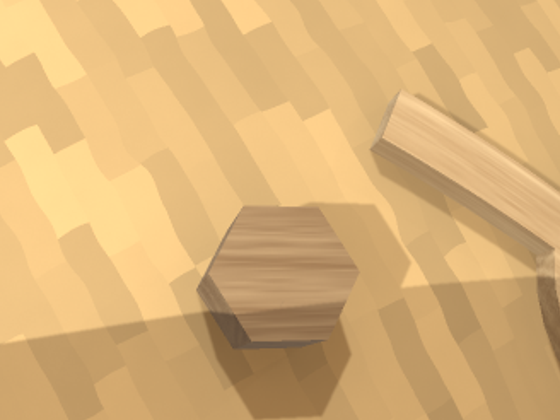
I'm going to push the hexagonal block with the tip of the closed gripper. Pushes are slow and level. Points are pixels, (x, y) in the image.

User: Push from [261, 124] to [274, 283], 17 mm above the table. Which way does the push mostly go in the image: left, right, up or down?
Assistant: down

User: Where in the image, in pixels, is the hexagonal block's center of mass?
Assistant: [274, 280]

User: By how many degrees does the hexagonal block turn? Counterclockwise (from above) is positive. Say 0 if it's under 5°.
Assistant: 0
